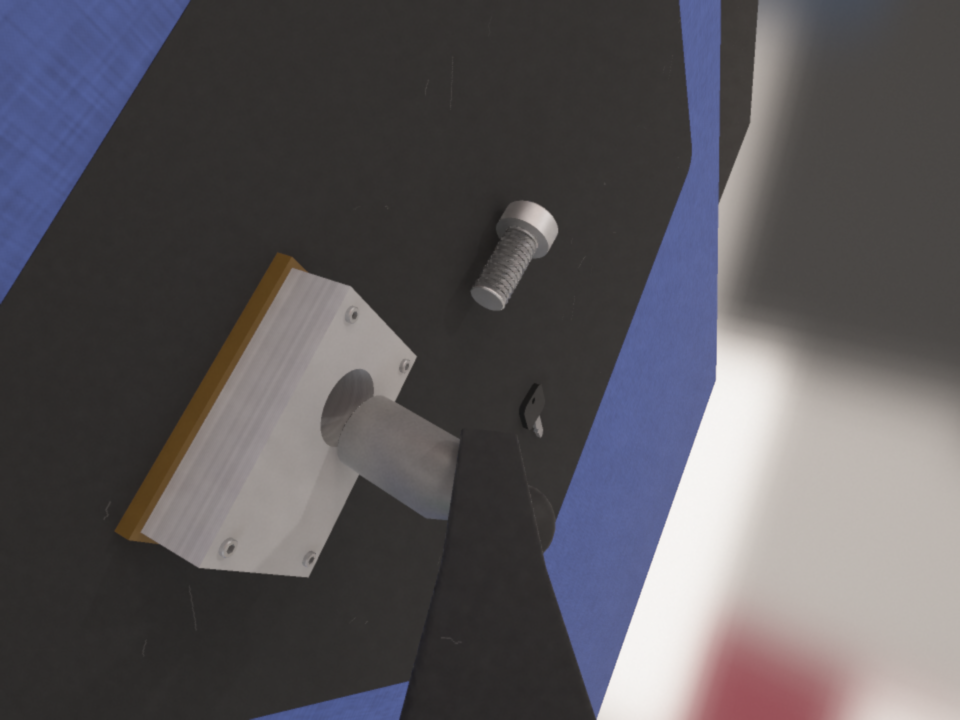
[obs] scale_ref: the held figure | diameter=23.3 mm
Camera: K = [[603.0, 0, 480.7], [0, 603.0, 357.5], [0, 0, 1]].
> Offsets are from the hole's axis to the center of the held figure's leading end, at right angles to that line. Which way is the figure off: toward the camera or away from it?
Away from the camera, 10 mm.
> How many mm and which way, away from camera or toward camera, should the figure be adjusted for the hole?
10 mm toward the camera.
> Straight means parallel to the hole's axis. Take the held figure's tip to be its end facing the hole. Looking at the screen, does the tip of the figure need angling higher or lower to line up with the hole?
Lower
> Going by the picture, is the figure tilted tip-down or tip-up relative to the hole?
tip-up
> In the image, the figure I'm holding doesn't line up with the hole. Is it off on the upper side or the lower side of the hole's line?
lower
